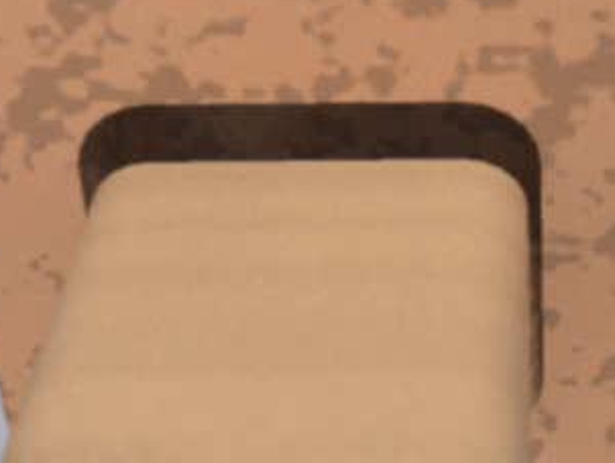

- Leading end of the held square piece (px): (321, 323)
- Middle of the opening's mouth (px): (320, 279)
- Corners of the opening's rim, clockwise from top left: (67, 104), (540, 100), (544, 433), (123, 439)
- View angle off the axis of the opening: 45 degrees
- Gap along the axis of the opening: 1.6 mm
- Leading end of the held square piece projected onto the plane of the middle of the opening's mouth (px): (324, 303)
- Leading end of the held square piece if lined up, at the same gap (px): (317, 299)
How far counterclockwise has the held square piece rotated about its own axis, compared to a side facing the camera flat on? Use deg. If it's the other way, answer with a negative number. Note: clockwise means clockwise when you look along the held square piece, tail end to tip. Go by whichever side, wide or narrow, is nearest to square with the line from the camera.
11
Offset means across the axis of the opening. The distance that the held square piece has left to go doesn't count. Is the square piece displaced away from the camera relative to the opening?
Yes
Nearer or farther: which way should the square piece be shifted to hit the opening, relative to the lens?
Nearer
